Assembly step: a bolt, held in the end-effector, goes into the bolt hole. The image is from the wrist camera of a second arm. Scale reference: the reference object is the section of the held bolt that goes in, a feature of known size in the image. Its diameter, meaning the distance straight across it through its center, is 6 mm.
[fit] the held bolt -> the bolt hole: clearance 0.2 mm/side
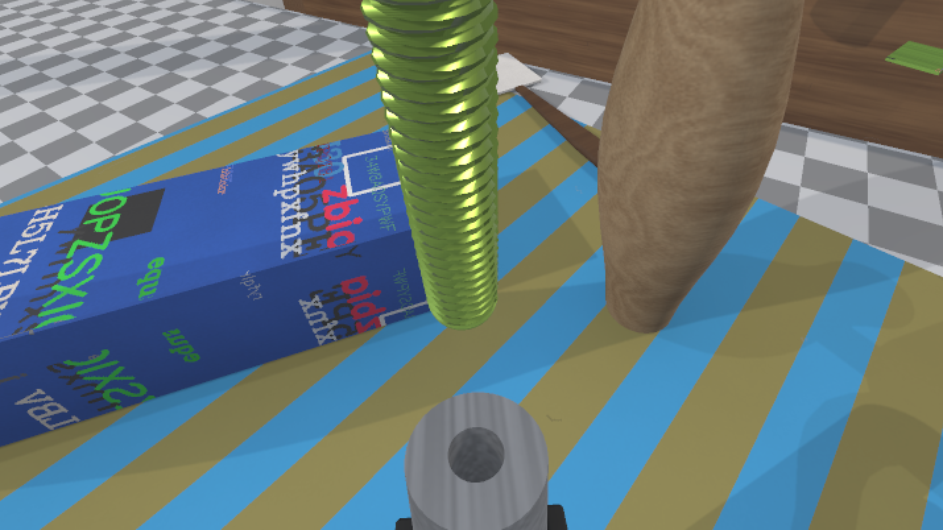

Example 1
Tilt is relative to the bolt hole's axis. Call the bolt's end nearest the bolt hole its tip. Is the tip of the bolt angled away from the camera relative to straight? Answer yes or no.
yes
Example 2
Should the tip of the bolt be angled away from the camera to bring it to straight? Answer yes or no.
no
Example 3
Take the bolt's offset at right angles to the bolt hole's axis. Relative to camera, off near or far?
Near
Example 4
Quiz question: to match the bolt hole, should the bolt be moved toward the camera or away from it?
Away from it
